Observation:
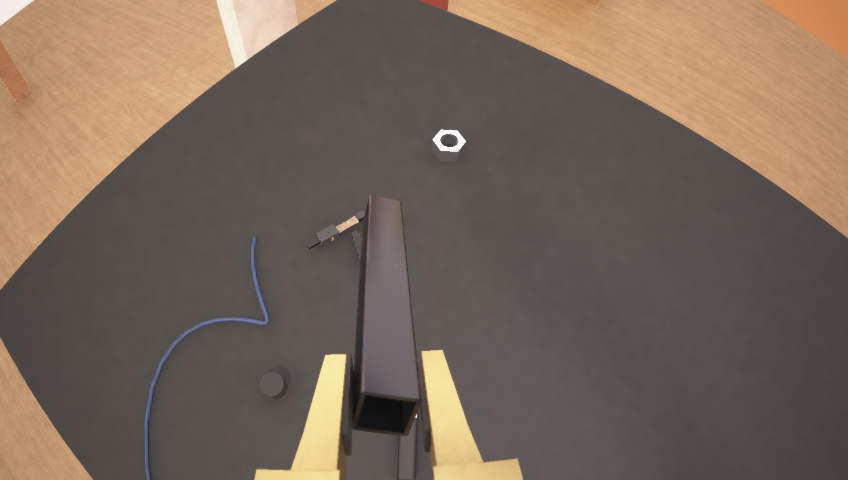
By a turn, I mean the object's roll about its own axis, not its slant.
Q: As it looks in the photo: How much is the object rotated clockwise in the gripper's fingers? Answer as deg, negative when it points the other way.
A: 15.5

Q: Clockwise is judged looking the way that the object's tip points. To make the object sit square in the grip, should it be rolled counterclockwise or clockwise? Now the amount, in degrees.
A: Counterclockwise, 15.5 degrees

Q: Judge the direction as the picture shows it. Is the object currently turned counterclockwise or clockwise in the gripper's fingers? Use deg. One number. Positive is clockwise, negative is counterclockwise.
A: 15.5

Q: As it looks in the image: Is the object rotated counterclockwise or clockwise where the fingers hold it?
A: Clockwise
